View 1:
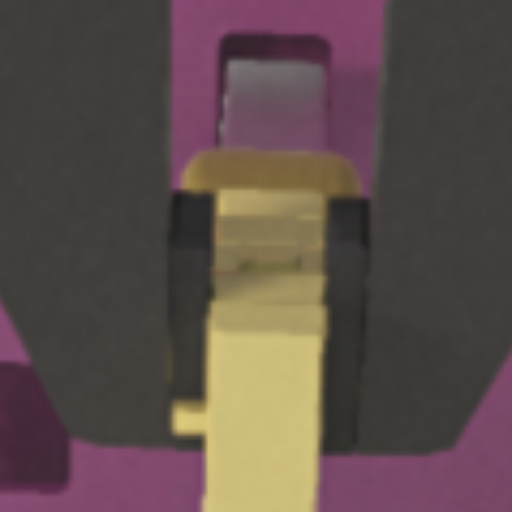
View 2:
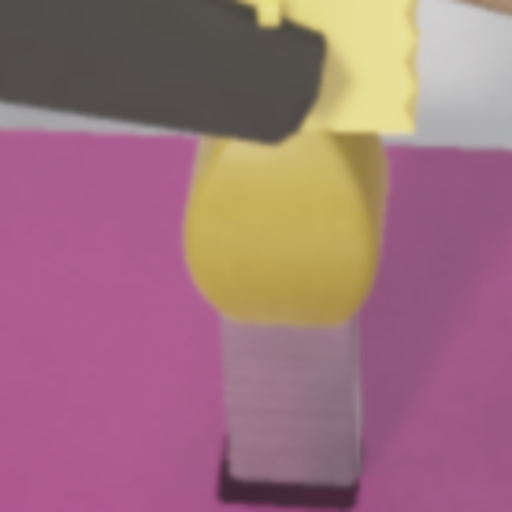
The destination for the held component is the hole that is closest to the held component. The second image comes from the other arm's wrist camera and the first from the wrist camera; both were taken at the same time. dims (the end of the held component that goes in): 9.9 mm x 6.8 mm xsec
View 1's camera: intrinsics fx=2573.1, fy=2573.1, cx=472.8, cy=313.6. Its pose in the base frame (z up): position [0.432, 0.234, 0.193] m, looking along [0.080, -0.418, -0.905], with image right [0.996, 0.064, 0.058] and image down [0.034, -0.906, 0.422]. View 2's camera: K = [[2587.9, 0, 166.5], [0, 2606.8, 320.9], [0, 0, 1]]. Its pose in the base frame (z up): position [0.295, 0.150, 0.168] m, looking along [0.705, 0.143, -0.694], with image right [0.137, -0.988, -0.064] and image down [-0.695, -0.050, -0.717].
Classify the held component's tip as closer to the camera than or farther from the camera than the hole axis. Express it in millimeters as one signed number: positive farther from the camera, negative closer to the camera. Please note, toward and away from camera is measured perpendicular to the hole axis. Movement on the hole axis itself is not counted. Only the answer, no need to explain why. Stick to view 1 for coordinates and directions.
+1
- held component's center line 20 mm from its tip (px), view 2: (289, 263)
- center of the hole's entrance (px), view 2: (289, 468)
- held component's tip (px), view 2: (297, 451)
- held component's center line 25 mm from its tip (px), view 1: (269, 265)
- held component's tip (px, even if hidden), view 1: (273, 124)
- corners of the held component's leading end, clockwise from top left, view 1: (230, 61), (321, 65), (316, 186), (226, 183)
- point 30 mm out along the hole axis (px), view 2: (276, 179)
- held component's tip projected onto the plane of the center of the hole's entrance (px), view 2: (297, 468)
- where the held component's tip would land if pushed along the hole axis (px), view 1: (274, 115)
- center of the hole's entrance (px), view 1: (273, 107)
